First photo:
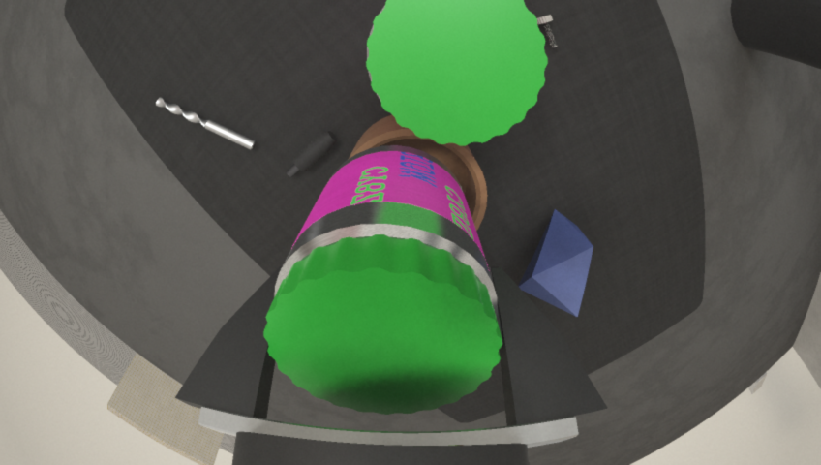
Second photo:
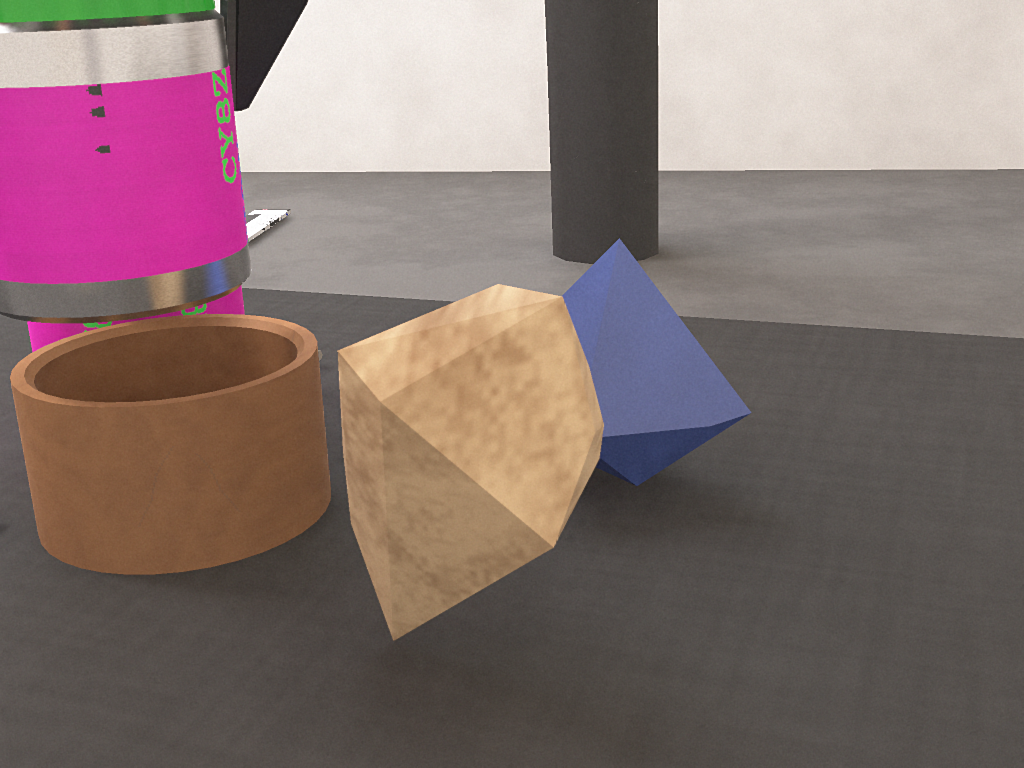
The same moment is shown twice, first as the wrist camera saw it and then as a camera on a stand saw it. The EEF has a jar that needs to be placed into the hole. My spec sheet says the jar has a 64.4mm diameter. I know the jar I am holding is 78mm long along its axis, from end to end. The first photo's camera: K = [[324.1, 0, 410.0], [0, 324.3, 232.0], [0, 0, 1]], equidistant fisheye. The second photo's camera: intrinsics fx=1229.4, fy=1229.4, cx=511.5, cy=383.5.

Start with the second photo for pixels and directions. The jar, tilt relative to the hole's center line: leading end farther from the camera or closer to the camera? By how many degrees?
0°
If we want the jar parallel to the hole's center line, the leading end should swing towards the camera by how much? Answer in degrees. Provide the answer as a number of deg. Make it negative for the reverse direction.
0
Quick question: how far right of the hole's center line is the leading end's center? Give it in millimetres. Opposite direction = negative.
-8.9
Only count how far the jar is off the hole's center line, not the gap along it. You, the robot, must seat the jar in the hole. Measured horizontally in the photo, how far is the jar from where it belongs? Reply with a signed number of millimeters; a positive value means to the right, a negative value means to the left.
-8.9 mm
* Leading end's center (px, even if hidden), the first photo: (393,214)
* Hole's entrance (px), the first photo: (411,203)
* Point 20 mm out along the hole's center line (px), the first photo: (412,223)
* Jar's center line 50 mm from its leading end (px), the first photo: (386,289)
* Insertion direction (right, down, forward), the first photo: [0.00, -0.52, 0.85]
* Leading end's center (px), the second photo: (121,289)
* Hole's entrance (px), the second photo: (167,355)
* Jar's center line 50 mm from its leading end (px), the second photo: (92,85)
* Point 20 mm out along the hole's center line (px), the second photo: (157,279)
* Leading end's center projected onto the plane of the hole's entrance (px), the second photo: (131,358)
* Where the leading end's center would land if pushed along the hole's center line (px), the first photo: (395,196)
